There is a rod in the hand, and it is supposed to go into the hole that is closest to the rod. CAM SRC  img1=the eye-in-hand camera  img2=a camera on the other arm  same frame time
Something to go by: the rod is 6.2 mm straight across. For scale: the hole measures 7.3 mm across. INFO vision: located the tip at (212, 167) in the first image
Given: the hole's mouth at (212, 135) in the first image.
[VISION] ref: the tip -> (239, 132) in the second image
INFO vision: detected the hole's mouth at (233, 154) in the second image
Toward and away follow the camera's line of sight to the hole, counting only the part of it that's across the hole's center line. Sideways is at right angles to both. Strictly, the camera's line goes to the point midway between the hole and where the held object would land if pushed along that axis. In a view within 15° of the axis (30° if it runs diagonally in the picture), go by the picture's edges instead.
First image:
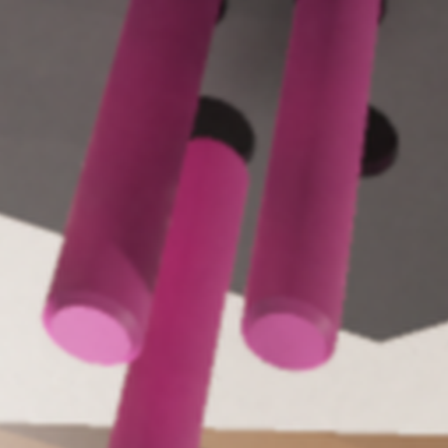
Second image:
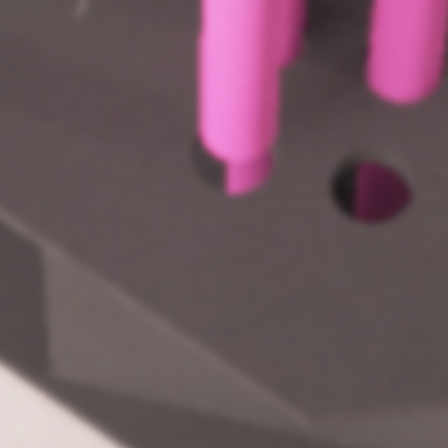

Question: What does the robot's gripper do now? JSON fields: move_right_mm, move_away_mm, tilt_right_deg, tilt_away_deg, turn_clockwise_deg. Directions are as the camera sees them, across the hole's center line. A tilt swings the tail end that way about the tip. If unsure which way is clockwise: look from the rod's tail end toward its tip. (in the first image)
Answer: {"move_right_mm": -0.5, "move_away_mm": 0.1, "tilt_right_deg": 0, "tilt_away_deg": 0, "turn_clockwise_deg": 0}
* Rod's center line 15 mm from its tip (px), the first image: (186, 290)
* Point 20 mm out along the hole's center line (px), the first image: (178, 297)
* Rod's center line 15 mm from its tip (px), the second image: (242, 40)
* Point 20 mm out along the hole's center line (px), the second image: (236, 32)
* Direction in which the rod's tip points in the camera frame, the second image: [0.00, 0.31, 0.95]
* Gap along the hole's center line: 4 mm
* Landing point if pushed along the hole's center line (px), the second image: (238, 156)
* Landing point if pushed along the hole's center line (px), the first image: (218, 136)
